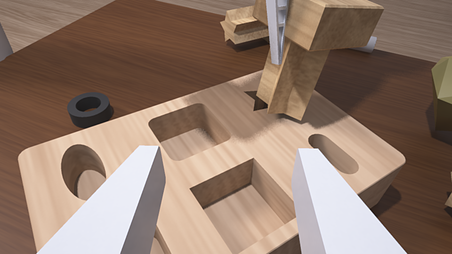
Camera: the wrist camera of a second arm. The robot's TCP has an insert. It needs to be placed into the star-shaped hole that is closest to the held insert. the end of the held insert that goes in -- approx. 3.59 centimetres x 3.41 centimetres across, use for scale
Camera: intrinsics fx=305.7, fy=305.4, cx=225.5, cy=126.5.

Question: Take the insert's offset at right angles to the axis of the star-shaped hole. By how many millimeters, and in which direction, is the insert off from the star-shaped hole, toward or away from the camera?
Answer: 9 mm toward the camera

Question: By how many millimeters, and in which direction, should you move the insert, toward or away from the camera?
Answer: 9 mm away from the camera

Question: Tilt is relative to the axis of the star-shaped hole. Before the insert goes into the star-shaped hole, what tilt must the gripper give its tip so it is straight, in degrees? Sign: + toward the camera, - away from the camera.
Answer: -8.5°

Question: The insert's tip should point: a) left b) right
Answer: b

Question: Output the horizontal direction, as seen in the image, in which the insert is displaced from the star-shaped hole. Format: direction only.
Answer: right

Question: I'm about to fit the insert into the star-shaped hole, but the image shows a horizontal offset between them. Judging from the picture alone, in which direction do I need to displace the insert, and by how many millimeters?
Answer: Left, 10 mm.
